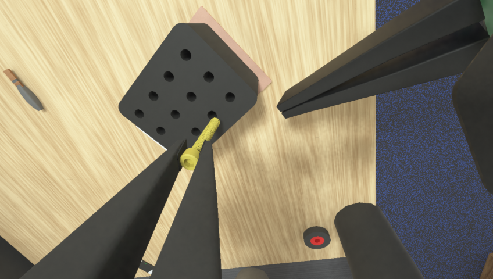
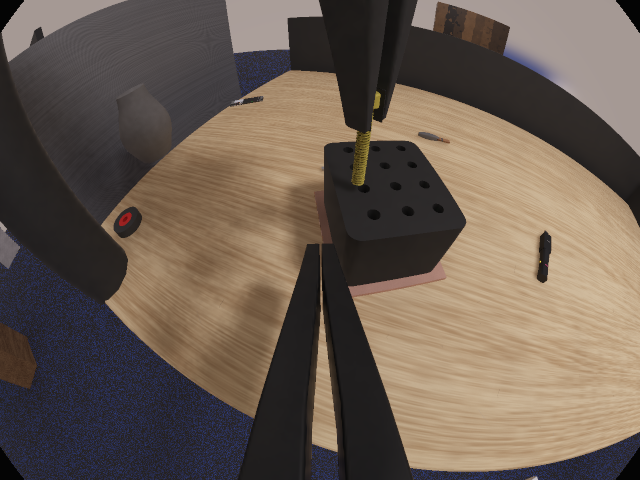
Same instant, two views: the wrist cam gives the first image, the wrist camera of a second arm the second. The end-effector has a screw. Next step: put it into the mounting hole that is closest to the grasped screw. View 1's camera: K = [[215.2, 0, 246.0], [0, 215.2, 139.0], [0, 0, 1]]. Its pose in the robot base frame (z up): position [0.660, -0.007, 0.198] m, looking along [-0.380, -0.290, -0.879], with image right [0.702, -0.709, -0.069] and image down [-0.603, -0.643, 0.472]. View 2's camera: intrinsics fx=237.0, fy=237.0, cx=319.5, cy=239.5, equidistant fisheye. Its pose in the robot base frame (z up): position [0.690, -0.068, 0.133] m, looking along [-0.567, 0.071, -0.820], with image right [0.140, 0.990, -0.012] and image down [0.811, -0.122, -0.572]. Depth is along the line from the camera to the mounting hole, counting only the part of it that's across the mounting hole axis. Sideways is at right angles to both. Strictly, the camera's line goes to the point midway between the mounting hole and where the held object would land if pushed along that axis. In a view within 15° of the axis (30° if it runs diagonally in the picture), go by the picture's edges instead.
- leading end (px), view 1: (215, 121)
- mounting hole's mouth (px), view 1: (212, 115)
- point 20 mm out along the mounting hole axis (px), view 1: (206, 125)
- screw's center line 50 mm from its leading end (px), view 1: (193, 156)
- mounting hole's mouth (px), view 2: (363, 188)
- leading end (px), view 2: (357, 182)
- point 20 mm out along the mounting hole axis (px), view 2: (367, 163)
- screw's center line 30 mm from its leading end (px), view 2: (363, 138)
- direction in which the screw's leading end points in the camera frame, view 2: [-0.01, 0.65, 0.76]
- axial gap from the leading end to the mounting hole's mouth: 6.2 mm
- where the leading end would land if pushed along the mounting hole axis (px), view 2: (356, 189)
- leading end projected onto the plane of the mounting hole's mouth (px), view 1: (216, 118)
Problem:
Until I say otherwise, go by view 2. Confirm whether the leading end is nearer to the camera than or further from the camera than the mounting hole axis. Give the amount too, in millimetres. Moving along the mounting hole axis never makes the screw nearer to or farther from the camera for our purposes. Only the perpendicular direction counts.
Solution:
nearer, 2.3 mm
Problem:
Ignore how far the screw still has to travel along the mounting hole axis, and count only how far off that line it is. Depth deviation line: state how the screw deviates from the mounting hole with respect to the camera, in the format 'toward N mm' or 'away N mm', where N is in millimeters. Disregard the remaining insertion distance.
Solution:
toward 2.3 mm
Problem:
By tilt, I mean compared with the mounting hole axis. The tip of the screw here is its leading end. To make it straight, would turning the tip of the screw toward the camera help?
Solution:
No
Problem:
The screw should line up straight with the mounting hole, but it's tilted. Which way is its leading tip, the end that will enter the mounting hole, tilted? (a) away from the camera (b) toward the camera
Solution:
b
